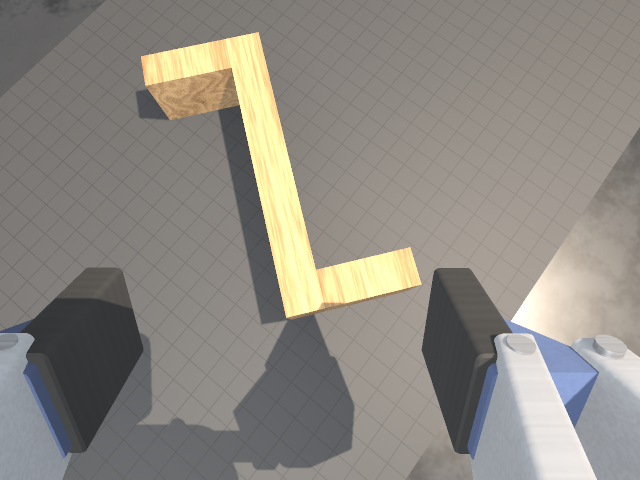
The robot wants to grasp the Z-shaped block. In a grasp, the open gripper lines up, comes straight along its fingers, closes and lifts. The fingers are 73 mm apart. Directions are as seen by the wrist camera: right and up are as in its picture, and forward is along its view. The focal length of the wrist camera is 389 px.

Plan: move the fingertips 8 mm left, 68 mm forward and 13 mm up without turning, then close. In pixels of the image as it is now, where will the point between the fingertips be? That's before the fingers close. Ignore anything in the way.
(277, 250)

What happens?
A finger hits the Z-shaped block on the way in.

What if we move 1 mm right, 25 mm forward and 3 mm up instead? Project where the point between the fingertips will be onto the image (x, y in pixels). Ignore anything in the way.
(291, 288)

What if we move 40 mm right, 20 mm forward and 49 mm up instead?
(421, 136)

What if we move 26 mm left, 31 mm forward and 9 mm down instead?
(211, 322)

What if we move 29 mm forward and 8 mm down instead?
(289, 321)

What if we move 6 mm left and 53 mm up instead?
(255, 100)

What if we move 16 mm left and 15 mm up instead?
(218, 250)

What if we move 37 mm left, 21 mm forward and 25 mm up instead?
(165, 217)
